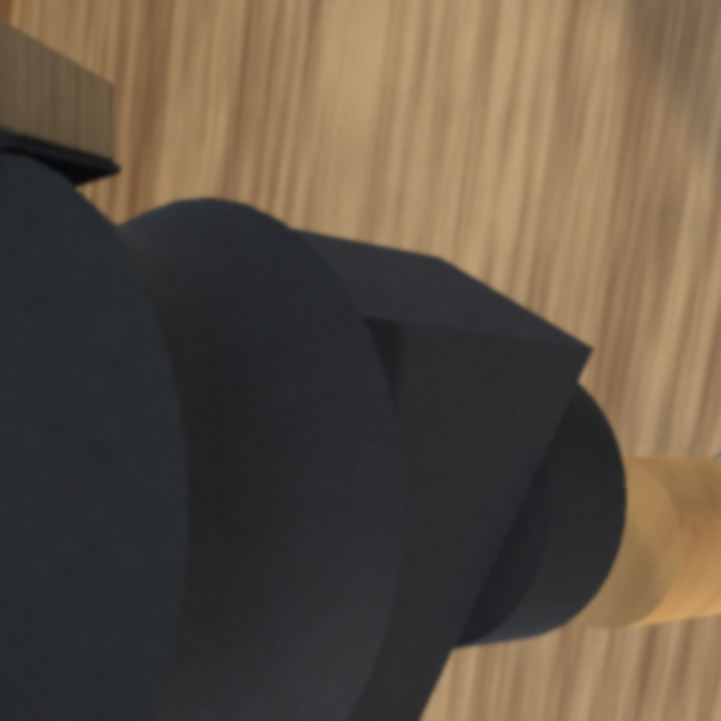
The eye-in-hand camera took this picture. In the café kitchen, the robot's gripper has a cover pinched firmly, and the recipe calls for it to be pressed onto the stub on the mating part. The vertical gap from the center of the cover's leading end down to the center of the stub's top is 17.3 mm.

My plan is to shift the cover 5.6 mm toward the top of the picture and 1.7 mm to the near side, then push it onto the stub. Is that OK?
No. That move goes the wrong way. Shift the cover 5.6 mm toward the bottom of the picture and 1.7 mm to the near side. Then push it straight on.
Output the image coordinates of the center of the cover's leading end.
[506, 499]
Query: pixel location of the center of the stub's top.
[604, 542]
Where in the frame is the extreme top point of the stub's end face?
[601, 455]
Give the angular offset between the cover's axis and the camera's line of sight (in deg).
37
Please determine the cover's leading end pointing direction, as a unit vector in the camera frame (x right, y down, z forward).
[0.67, -0.03, 0.74]
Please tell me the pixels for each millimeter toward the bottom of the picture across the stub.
8.1
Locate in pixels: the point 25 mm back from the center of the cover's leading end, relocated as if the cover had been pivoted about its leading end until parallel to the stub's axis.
[357, 501]
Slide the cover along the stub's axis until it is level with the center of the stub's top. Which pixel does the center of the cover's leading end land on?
[591, 497]
